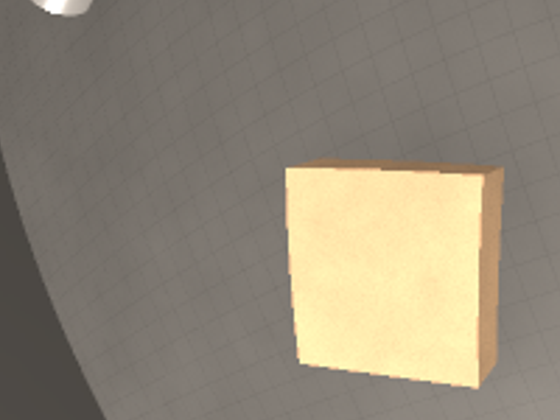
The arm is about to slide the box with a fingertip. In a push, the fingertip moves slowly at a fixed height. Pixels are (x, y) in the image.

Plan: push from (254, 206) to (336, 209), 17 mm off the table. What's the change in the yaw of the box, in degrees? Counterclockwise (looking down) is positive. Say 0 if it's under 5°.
-14
